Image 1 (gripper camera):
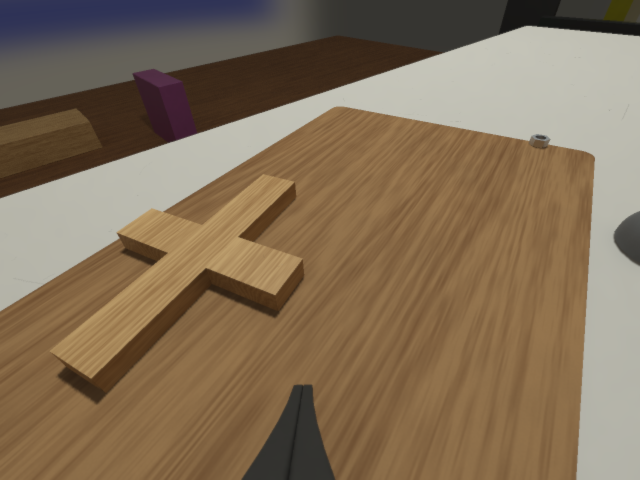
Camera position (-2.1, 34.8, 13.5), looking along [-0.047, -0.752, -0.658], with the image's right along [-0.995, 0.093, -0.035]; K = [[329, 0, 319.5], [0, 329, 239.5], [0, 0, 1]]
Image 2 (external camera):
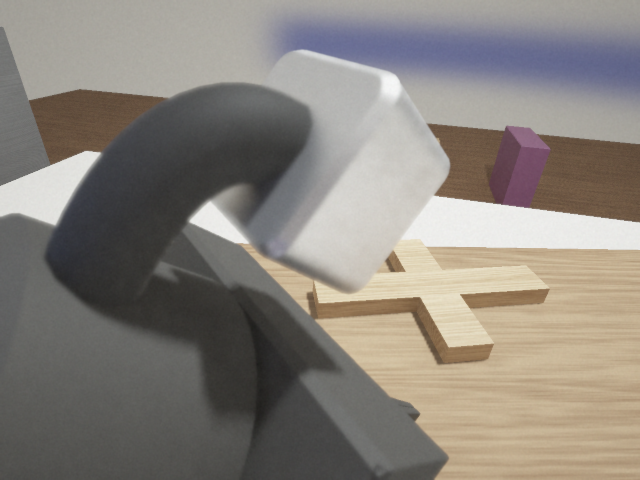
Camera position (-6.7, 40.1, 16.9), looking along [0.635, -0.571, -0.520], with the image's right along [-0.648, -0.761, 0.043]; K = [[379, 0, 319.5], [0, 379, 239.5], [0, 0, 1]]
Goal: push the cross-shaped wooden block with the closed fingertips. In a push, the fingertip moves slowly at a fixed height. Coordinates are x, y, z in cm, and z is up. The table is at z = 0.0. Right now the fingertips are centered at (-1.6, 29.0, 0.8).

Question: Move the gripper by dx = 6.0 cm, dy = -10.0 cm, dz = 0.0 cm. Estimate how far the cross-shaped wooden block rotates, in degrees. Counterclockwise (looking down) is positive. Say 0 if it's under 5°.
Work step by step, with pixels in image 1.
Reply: The push goes from (303, 389) to (196, 237).
In image 1, it goes mostly up.
The center of mass is at (206, 252).
The push's line passes through the center of mass.
Pushing up, through the center of mass, slides it with almost no turn.
Answer: 0
